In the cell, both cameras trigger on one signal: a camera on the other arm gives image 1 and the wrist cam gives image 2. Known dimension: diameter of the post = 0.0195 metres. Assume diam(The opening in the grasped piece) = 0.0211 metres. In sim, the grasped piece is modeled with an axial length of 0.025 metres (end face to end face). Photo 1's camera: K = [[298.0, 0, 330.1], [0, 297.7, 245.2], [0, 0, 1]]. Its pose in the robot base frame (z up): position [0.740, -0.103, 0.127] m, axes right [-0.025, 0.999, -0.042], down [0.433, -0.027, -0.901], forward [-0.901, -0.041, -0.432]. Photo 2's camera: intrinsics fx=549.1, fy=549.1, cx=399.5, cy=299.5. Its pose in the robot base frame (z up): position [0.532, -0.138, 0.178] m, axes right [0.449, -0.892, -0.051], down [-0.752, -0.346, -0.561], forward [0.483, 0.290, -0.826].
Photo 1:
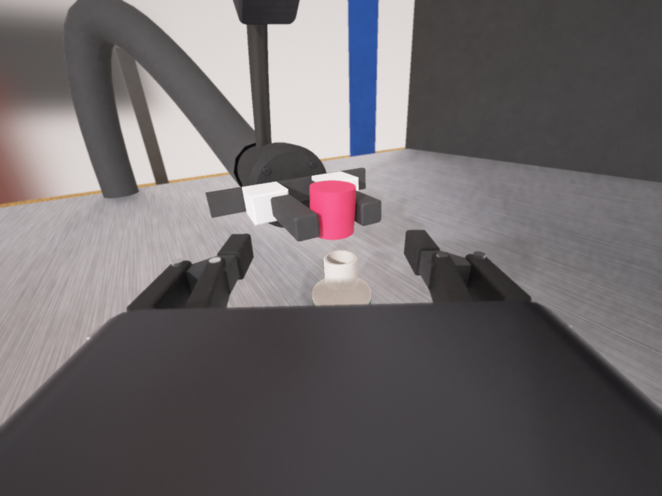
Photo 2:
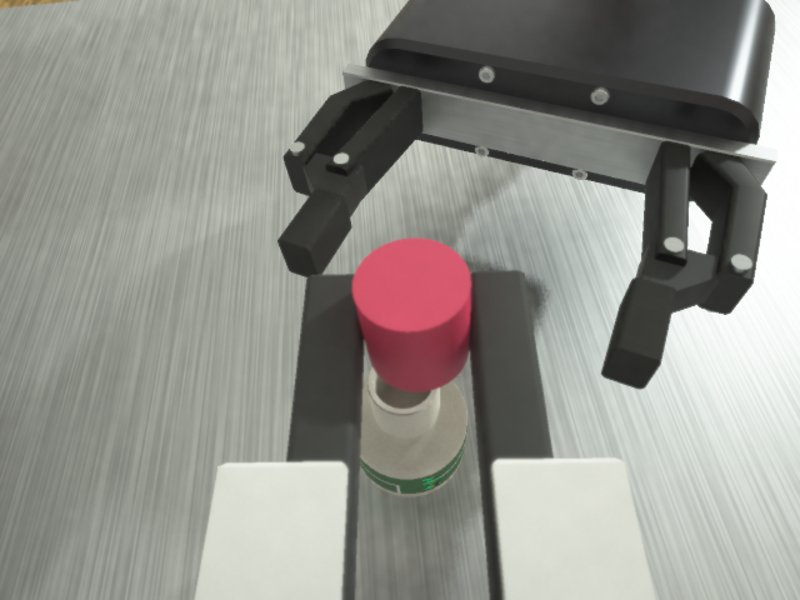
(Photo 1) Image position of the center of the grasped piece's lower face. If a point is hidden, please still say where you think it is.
[332, 230]
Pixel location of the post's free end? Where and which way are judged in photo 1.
[340, 257]
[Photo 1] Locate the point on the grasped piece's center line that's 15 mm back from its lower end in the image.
[332, 204]
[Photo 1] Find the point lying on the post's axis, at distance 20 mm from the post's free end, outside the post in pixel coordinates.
[339, 225]
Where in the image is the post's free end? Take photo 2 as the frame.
[403, 380]
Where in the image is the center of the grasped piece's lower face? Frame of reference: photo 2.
[418, 347]
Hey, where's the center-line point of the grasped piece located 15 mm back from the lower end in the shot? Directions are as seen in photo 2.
[414, 310]
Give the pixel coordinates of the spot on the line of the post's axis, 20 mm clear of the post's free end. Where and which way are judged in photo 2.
[399, 343]
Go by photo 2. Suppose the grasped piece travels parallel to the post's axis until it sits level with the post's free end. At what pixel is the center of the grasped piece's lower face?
[420, 380]
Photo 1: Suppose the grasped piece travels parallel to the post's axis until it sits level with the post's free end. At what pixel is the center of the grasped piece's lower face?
[333, 259]
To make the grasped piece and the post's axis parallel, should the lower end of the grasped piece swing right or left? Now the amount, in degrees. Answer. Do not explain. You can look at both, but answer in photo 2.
2° left
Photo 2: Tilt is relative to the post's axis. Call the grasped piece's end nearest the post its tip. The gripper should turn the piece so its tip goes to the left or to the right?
So the tip goes to the left.
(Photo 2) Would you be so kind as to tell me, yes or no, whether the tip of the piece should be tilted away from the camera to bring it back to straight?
Yes
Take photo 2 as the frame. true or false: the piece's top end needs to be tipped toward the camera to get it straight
true
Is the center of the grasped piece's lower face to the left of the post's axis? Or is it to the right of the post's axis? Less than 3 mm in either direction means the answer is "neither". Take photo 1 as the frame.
Left
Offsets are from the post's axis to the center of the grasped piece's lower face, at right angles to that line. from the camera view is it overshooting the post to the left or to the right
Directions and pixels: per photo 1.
to the left
